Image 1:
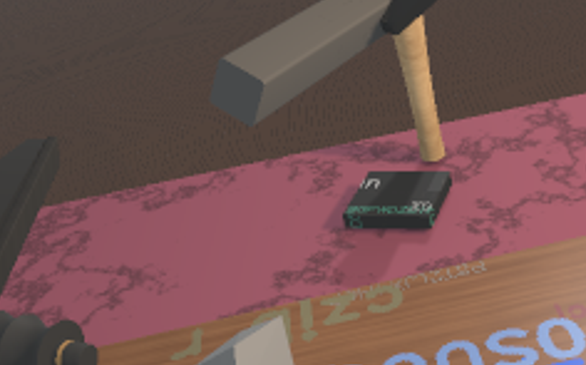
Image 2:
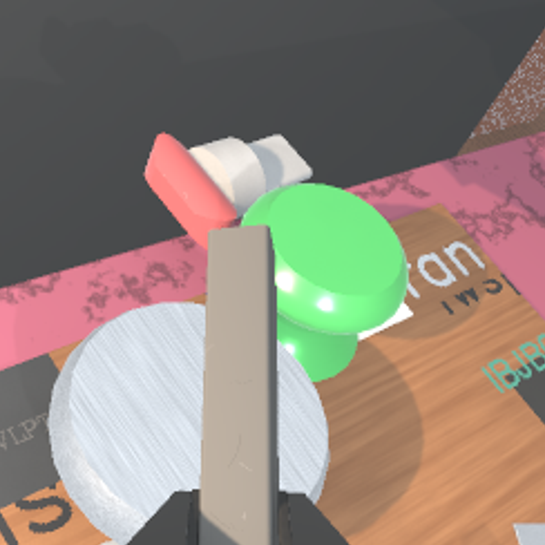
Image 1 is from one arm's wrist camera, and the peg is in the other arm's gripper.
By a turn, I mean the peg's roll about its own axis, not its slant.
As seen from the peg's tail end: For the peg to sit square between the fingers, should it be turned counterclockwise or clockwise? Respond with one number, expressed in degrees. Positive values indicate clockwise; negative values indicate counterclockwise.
9
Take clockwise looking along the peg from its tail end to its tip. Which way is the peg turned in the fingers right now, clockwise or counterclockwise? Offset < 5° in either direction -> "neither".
counterclockwise
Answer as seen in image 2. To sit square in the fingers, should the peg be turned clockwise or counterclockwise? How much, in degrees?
clockwise, 9°
